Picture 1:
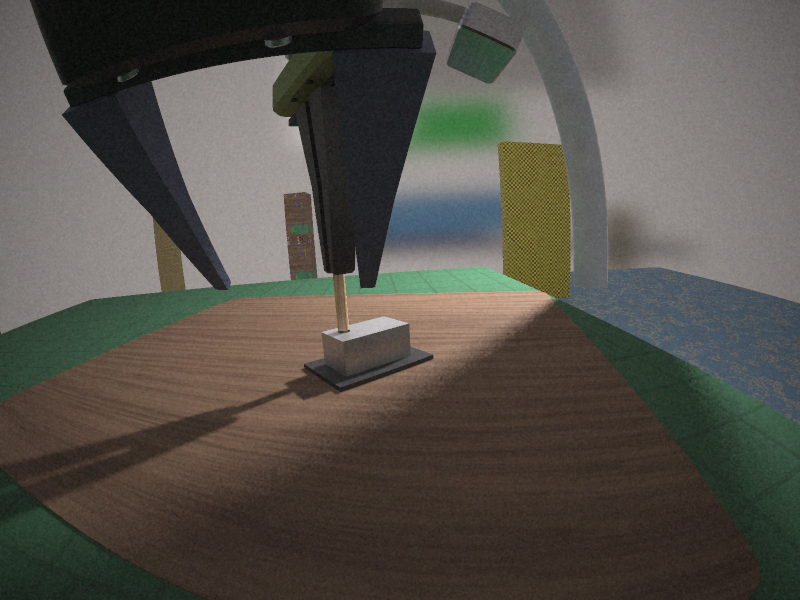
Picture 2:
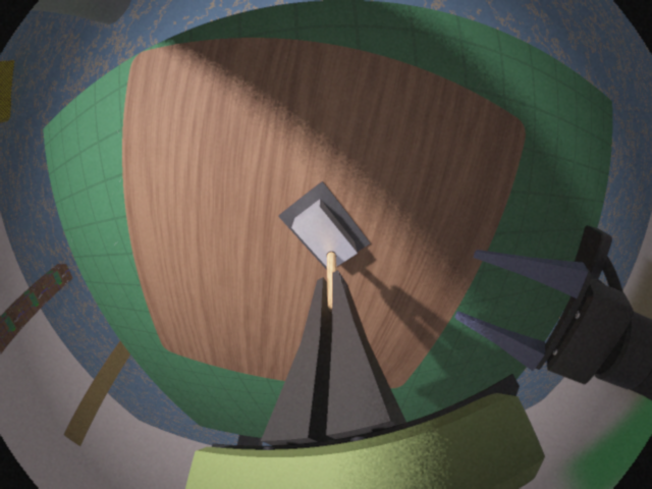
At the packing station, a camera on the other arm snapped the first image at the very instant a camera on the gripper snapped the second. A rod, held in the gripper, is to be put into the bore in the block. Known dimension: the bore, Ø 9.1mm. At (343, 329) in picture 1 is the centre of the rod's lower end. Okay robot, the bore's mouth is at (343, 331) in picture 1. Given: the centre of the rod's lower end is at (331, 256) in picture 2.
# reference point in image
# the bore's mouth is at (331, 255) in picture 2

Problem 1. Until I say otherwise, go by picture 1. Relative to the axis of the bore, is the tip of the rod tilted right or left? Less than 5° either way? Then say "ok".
ok
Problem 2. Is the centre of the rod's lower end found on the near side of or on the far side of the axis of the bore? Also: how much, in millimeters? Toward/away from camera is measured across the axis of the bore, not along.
0.1 mm to the far side
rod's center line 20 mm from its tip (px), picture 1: (340, 300)
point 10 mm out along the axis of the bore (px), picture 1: (342, 316)
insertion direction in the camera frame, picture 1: [0.06, 0.98, 0.21]
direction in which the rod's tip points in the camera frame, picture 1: [0.05, 0.97, 0.22]
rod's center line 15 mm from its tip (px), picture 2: (331, 265)
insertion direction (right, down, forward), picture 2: [0.00, -0.44, 0.90]
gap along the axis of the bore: 1.3 mm
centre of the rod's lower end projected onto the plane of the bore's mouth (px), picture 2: (331, 255)
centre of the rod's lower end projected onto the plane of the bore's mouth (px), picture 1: (343, 331)
